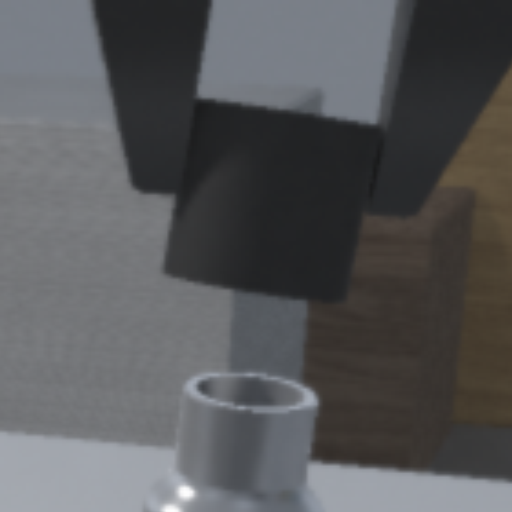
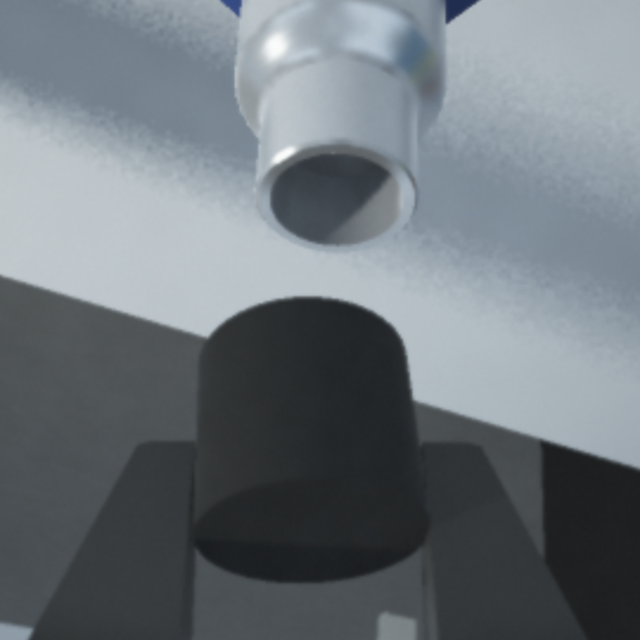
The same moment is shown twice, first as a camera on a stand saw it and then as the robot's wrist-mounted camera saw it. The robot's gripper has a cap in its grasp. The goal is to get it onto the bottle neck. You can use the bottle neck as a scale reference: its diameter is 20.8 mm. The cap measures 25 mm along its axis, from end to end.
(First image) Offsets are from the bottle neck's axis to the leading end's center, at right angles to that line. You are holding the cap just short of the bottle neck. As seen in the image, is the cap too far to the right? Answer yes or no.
No
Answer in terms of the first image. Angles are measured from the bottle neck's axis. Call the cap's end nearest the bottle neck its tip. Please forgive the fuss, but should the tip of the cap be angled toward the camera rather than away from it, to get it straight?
No
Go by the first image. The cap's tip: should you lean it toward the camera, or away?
away
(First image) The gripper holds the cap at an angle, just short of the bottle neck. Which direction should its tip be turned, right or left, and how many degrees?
Right, 3 degrees
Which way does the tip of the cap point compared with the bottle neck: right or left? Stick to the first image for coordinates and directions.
Left
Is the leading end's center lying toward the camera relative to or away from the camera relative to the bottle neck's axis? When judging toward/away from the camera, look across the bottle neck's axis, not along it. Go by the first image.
toward
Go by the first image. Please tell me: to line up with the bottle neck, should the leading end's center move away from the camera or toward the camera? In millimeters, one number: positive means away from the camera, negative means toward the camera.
+11
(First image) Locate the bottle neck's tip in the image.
[250, 391]
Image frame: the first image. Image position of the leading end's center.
[253, 287]
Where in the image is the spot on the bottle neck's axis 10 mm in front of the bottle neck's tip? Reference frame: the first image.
[259, 327]
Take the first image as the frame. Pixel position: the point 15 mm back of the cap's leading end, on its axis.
[273, 182]
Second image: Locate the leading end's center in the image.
[302, 368]
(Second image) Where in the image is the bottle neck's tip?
[336, 203]
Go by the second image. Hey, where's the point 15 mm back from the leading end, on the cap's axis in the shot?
[308, 465]
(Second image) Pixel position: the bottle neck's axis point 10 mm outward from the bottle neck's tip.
[333, 269]
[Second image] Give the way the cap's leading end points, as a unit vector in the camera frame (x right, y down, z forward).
[-0.05, -0.86, 0.51]
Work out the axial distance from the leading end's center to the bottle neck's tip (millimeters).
18
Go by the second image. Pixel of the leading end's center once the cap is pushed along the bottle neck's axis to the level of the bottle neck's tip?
[308, 251]
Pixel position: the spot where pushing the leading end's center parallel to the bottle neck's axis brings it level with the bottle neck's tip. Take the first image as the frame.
[237, 409]
